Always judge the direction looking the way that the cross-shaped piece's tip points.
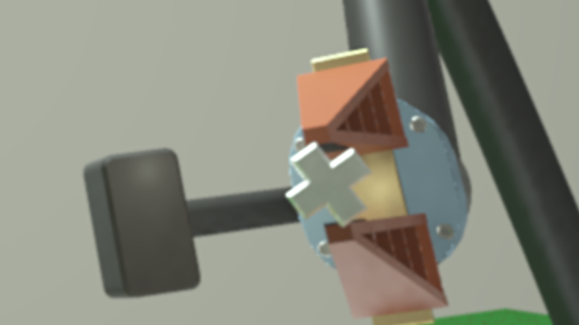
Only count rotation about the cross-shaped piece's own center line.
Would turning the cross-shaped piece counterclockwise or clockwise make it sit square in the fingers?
counterclockwise
